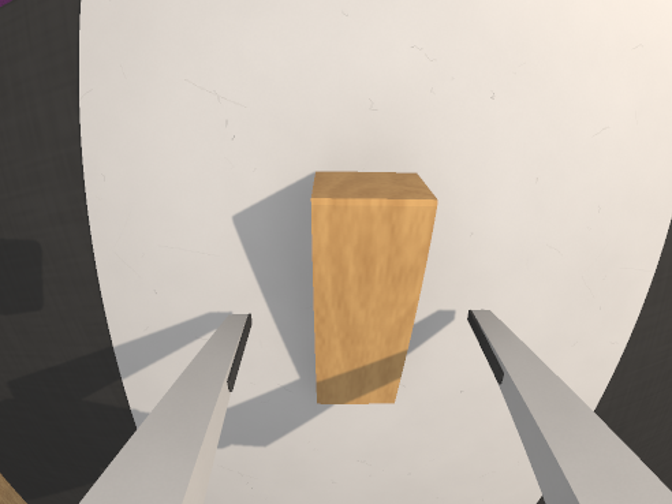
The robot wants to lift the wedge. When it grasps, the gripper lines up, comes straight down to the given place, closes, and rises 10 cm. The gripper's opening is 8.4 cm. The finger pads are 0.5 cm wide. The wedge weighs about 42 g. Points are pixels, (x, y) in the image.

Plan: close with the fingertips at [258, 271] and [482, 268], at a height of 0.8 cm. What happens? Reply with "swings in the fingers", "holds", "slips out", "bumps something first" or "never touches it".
holds
